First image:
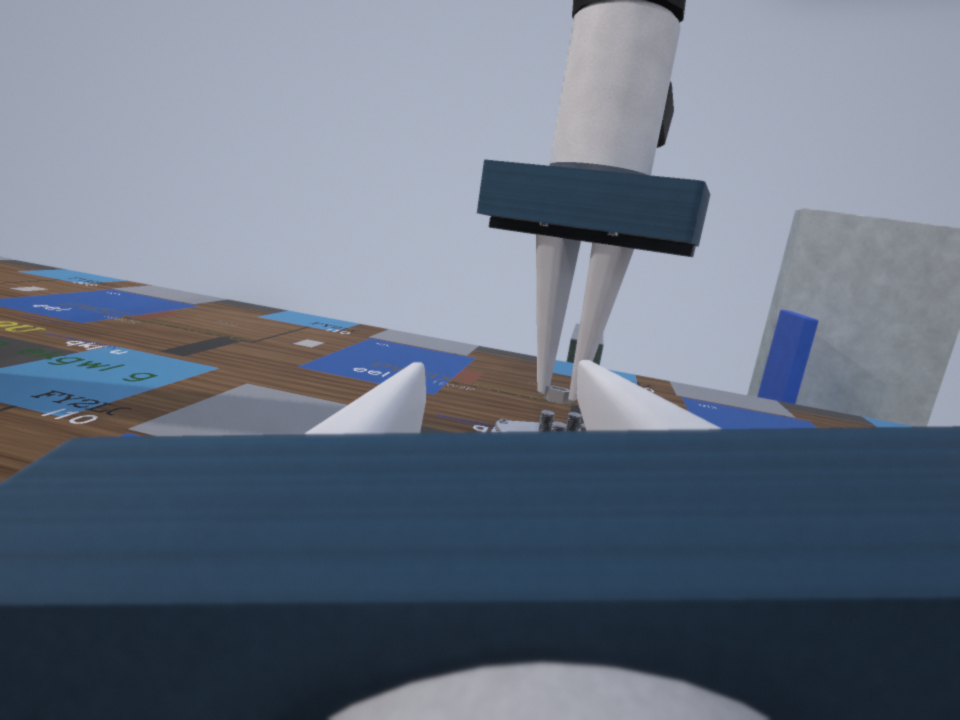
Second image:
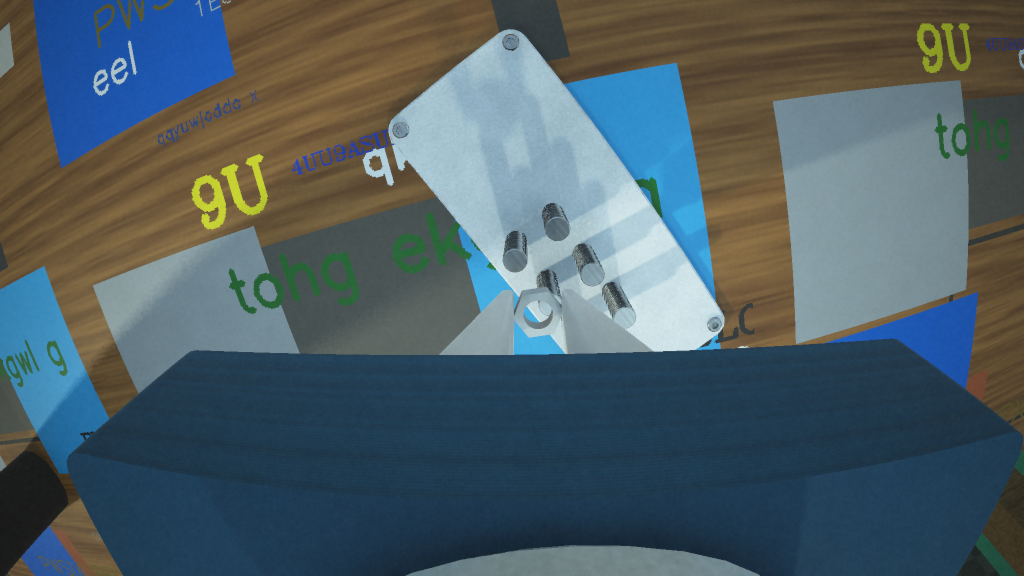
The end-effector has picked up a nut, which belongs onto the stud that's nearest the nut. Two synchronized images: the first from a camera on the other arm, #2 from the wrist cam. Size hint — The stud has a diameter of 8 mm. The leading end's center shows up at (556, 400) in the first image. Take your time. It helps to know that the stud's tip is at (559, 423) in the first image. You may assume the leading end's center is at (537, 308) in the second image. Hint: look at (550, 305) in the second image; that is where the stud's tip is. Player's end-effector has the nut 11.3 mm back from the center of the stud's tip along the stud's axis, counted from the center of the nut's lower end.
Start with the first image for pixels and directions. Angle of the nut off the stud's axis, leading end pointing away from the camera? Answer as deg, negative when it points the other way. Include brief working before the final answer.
If it were straight, the nut would be seen about 74° from end-on
It's seen about 79° from end-on
Its rear end leans 79 - 74 = 5° away from the camera, so its leading end points toward the camera
=> -5
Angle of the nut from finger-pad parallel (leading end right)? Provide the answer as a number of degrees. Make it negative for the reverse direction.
-1
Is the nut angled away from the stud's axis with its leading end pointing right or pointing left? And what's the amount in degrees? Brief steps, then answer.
Leading end at (556, 400)
10 mm back along its center line: (560, 383)
If it were straight, that would be at (559, 383)
The difference has a component of 0.7 px right
At about 1.87 px/mm, that's 0.7 / 1.87 = 0.4 mm
Its rear end leans asin(0.4 / 10) = 2° that way, so its leading end points left
=> 2° left
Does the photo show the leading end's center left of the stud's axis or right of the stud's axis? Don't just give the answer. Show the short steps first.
Leading end at (556, 400), stud at (559, 423)
Gap along the axis ≈ 11.3 mm
Pushed straight on, it lands at (553, 420)
Its miss has a component of 6.8 px left
Scale that way ≈ 1.86 px/mm
Offset = 6.8 / 1.86 = 3.7 mm
=> Left
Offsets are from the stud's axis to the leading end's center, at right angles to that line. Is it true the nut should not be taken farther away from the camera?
Yes
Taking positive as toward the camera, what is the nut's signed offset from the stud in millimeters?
-4.2 mm
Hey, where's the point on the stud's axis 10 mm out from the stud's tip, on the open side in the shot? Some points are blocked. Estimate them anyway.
(562, 406)
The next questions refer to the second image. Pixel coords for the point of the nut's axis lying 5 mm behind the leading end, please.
(538, 313)
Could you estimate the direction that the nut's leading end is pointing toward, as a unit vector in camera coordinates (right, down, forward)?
[-0.01, -0.23, 0.97]
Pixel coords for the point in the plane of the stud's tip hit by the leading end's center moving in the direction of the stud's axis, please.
(536, 296)
